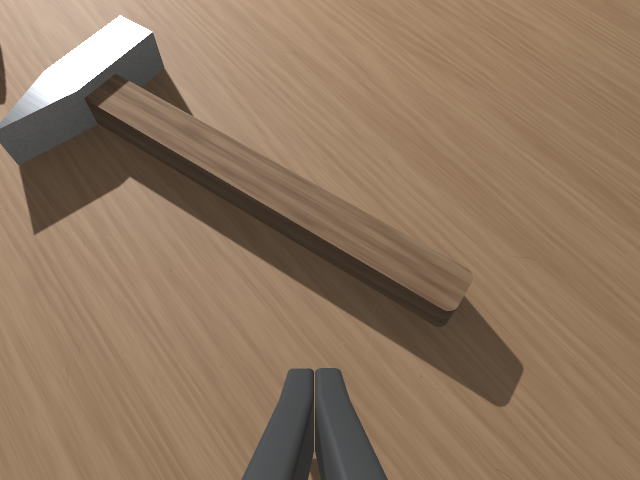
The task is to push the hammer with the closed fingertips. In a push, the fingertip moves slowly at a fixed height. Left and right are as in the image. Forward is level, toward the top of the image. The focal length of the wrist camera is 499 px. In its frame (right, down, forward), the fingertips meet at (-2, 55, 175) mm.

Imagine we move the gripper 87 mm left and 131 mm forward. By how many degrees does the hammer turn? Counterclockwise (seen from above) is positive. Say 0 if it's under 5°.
16
